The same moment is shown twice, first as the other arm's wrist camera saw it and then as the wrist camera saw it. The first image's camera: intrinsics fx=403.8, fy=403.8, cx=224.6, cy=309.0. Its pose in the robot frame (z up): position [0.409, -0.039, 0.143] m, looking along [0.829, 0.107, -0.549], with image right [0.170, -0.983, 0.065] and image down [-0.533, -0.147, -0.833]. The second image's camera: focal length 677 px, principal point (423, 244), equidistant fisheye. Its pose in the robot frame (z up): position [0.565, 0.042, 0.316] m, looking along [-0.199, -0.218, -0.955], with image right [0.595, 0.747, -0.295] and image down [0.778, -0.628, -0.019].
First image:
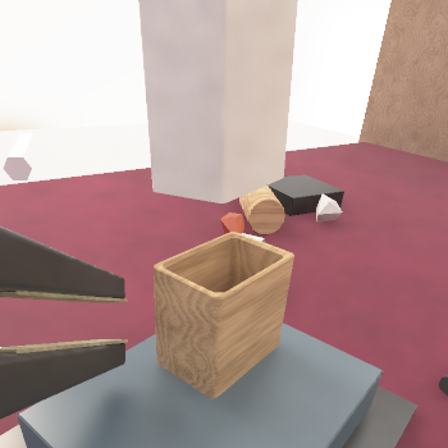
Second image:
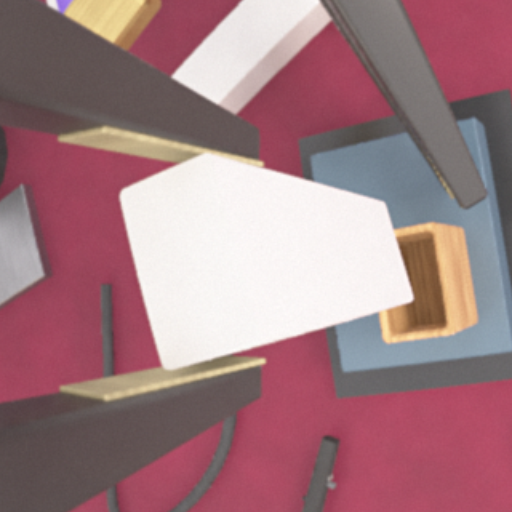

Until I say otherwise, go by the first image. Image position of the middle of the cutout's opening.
(227, 259)
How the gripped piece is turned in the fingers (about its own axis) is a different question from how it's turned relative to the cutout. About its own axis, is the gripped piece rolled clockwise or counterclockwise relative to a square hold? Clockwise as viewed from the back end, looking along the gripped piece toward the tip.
counterclockwise
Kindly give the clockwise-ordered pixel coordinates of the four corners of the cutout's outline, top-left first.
(162, 265), (233, 234), (286, 254), (219, 292)
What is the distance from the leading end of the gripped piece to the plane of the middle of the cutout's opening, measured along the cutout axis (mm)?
26.7 mm
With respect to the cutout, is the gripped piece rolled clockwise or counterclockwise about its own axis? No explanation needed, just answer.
counterclockwise
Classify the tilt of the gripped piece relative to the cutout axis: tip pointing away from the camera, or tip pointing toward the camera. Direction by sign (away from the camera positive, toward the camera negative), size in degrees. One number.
-4
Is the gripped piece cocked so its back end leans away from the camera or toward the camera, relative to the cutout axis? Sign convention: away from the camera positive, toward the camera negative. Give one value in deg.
4
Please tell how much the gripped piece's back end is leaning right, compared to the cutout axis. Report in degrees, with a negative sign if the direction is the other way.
-3
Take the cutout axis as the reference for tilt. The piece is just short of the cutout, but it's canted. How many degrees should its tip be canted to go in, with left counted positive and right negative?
+3°
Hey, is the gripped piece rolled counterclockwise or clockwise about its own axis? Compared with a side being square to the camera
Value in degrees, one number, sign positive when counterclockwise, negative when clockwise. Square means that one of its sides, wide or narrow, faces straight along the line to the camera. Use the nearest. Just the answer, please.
-31
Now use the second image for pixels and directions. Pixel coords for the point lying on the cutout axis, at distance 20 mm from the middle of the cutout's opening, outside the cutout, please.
(391, 285)
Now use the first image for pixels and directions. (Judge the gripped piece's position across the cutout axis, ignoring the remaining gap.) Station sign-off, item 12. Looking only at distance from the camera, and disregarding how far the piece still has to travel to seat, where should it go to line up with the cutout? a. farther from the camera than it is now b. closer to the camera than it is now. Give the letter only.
a
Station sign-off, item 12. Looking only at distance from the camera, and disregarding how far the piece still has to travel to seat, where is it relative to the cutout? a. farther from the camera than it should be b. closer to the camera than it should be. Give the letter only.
b
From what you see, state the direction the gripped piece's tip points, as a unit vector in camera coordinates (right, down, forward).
[-0.01, 0.87, 0.49]
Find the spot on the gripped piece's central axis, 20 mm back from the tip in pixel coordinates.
(223, 98)
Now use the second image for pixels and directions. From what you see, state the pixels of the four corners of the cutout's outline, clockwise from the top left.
(373, 240), (431, 229), (447, 327), (388, 335)
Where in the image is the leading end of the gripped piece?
(369, 259)
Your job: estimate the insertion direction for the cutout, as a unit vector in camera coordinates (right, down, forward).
[0.29, 0.02, 0.96]
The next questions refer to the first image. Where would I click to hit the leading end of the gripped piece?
(223, 183)
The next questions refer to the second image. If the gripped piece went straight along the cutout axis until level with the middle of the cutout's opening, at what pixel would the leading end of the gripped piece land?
(396, 259)
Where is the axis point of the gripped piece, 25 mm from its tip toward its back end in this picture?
(344, 260)
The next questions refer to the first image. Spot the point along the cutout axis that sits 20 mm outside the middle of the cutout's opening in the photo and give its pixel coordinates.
(232, 197)
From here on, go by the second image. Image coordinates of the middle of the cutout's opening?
(409, 283)
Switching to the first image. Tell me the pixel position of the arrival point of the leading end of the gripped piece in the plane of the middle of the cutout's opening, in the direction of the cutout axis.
(217, 273)
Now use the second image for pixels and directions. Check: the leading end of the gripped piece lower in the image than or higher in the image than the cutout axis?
higher
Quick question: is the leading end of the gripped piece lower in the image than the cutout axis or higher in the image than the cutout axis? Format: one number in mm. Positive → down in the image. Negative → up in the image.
-8.9
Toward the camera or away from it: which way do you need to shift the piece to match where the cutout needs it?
Toward
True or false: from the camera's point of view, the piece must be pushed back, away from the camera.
False
